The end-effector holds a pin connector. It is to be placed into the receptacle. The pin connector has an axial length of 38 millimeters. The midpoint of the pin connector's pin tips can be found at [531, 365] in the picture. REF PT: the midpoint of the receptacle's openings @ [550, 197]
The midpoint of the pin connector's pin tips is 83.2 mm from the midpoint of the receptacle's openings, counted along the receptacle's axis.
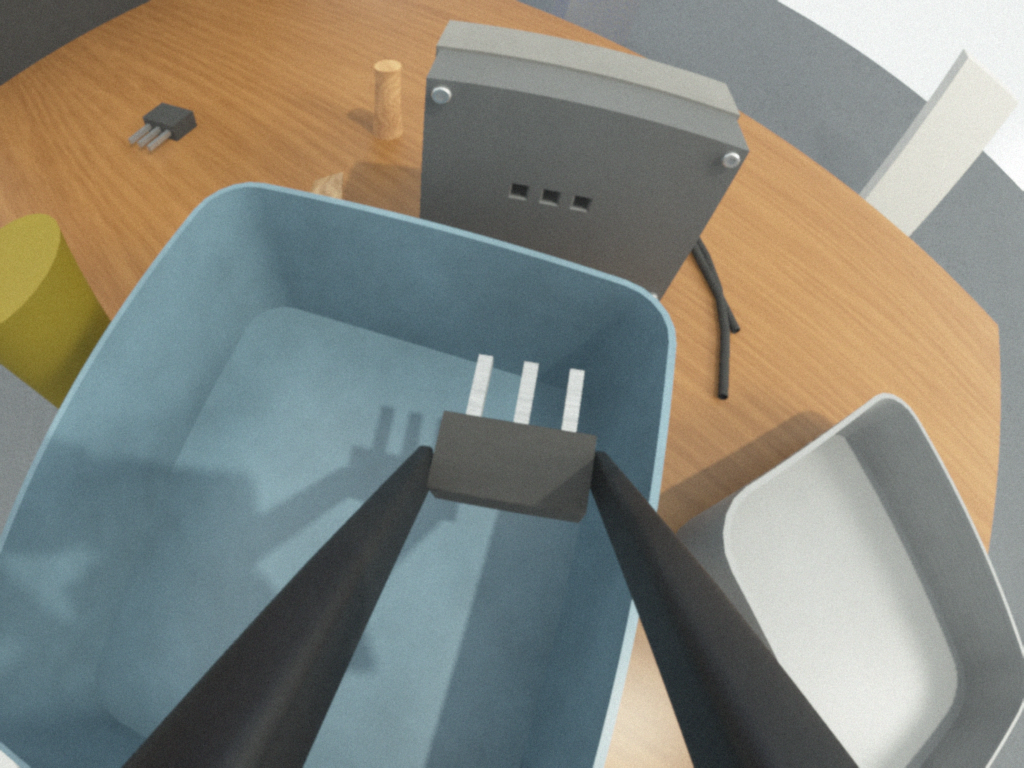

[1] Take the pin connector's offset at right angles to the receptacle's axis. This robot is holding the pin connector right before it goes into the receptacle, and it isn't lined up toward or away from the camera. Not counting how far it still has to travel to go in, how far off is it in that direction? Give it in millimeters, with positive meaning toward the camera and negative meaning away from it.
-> +13.3 mm
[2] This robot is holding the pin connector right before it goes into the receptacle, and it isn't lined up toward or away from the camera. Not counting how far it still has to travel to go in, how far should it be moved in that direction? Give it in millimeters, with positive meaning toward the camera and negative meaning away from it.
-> -13.3 mm
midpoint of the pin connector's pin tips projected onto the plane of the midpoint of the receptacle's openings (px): [546, 169]
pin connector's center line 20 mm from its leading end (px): [518, 437]
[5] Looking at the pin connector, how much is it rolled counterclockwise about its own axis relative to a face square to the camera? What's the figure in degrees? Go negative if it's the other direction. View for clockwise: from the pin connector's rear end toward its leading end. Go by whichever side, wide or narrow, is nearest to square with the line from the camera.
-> 3
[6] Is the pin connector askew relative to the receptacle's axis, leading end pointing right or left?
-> right
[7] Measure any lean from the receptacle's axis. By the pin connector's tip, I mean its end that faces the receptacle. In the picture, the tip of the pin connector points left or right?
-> right
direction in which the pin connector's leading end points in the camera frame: [0.18, -0.90, 0.39]
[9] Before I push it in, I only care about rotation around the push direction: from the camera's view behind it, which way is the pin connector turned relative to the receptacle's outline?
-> Counterclockwise
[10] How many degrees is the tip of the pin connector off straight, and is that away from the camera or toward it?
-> 6°, toward the camera
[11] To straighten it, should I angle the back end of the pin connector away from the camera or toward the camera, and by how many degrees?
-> Toward the camera, 6 degrees
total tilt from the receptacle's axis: 8°
